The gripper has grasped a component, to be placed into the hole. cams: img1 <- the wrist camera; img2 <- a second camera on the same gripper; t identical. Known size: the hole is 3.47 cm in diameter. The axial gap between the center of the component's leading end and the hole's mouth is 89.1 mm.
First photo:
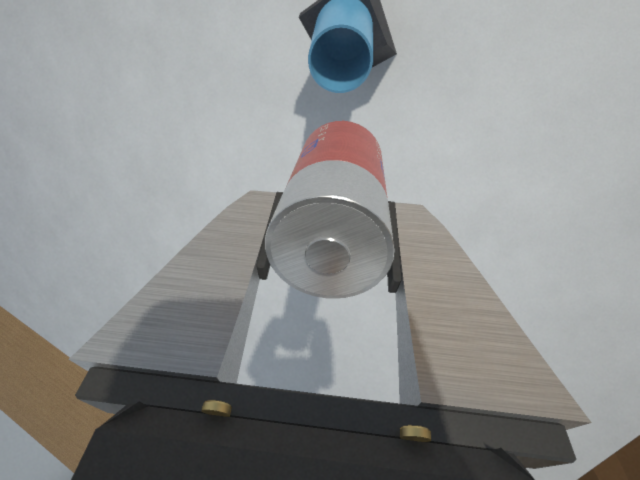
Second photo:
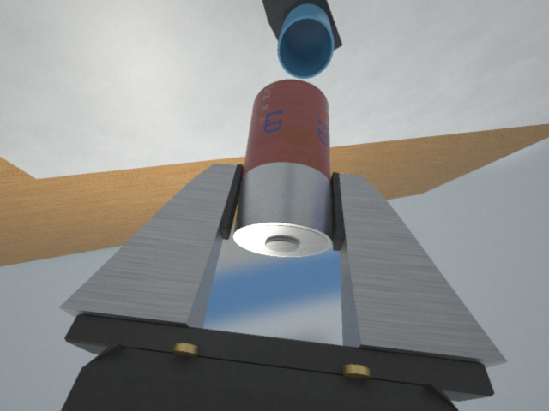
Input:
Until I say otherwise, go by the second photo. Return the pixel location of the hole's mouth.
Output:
(305, 49)
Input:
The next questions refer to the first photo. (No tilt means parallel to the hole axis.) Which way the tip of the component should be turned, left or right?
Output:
It should be turned to the left.
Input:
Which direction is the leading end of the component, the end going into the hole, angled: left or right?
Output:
right
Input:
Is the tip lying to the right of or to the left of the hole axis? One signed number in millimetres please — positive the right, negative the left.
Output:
+5.3
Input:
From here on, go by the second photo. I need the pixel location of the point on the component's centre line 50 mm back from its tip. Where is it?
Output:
(283, 213)
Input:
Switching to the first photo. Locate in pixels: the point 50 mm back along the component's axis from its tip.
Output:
(331, 230)
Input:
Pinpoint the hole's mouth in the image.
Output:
(340, 61)
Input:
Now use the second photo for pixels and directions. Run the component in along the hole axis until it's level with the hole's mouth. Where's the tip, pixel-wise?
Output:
(297, 51)
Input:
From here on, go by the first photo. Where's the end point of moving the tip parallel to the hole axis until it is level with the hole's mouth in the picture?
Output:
(349, 59)
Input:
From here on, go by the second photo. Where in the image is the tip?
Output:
(290, 111)
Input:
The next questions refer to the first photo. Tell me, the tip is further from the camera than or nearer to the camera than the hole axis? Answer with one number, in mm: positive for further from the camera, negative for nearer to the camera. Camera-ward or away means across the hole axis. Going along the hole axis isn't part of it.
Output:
-1.5
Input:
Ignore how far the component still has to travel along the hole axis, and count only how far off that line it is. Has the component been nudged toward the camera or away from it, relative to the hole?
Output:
Toward it
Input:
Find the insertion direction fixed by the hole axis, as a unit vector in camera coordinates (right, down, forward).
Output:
[0.11, -0.81, 0.58]
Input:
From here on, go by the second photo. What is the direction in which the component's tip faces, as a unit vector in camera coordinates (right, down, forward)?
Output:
[0.08, -0.89, 0.45]
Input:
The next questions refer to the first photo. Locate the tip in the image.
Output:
(340, 161)
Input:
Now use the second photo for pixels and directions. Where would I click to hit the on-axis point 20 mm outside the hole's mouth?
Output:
(304, 59)
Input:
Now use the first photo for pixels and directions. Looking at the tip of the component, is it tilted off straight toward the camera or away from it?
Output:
Away
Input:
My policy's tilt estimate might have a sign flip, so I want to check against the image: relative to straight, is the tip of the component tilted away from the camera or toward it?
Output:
The tip is tilted away from the camera.
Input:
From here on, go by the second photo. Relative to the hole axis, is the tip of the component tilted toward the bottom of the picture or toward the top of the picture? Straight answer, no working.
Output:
Up
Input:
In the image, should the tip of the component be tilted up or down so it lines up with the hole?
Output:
down
